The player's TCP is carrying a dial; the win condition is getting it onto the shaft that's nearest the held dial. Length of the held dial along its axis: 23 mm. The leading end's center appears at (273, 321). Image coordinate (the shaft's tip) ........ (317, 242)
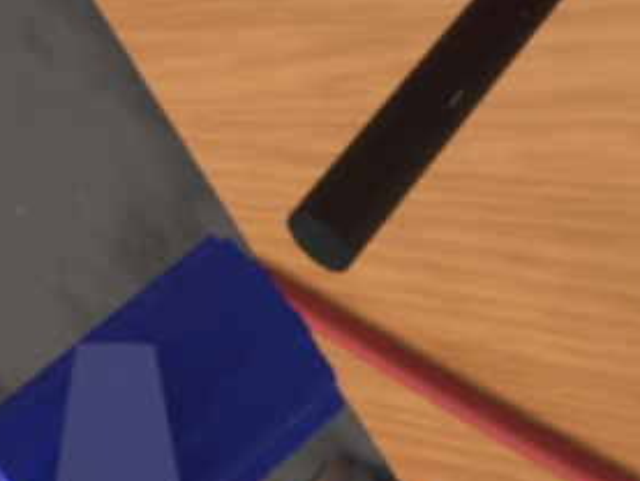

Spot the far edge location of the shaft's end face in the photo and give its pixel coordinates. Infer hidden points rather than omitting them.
(306, 256)
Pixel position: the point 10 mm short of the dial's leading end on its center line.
(171, 408)
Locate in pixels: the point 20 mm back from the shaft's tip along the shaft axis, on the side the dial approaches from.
(156, 438)
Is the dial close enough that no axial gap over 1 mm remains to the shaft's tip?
No
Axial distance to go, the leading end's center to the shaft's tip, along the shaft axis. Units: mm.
7.5 mm
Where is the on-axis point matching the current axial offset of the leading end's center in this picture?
(261, 311)
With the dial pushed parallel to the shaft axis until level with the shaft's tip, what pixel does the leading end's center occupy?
(330, 251)
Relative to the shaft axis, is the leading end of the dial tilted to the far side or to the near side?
Near side
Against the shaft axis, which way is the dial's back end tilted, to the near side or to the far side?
Far side
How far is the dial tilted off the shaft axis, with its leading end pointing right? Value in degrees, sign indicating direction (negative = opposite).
10
